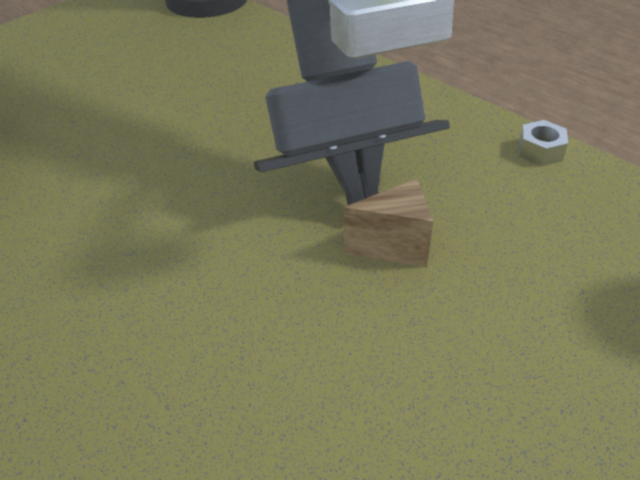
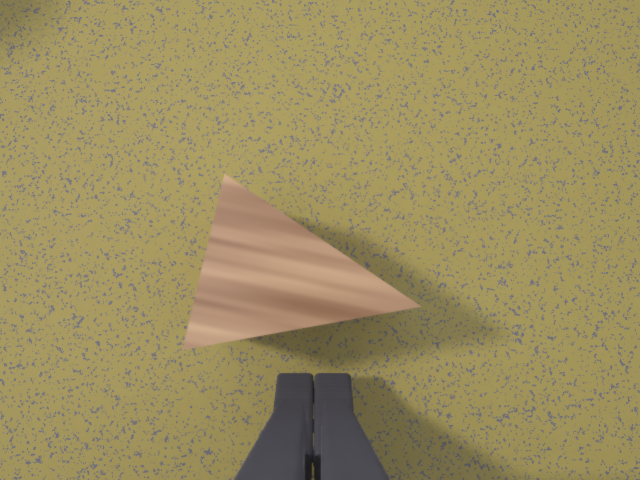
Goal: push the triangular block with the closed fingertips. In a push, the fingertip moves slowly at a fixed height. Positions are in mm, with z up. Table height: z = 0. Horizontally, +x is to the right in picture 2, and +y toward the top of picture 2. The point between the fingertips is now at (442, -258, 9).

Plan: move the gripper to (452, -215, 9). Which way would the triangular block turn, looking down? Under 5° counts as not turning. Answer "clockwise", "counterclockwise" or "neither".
counterclockwise

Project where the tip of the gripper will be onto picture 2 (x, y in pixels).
(348, 239)

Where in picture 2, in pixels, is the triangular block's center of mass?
(283, 277)
